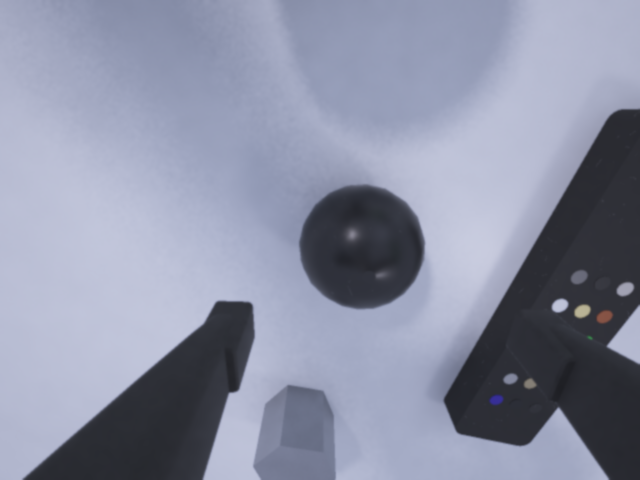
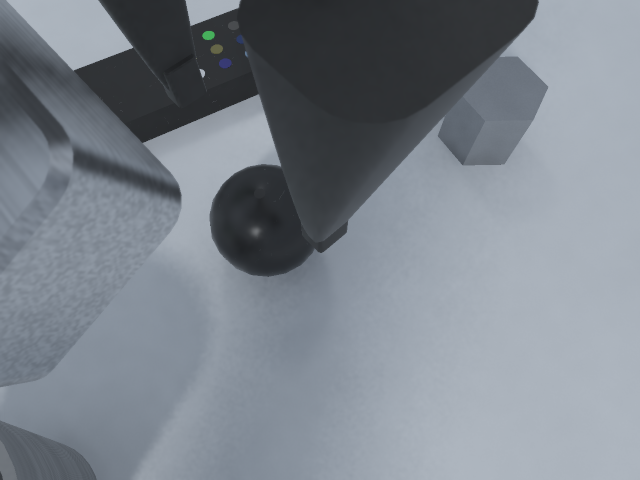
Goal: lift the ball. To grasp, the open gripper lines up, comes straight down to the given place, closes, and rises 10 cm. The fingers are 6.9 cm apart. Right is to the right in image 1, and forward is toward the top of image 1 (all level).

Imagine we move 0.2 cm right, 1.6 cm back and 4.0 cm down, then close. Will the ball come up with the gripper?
No.

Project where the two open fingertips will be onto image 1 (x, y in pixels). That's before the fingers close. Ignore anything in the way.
(282, 291) and (451, 296)

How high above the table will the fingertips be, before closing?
3.6 cm

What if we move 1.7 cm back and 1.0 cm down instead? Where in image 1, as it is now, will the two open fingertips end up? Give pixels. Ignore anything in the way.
(264, 344) and (480, 350)

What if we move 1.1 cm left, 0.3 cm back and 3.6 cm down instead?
(243, 267) and (425, 272)

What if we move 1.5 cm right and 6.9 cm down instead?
(314, 229) and (460, 234)

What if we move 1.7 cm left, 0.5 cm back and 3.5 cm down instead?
(229, 274) and (411, 280)

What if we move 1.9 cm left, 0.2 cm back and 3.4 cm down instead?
(223, 268) and (408, 274)

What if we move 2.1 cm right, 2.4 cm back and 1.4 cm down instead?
(331, 353) and (534, 359)

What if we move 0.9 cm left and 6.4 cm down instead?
(262, 233) and (412, 237)
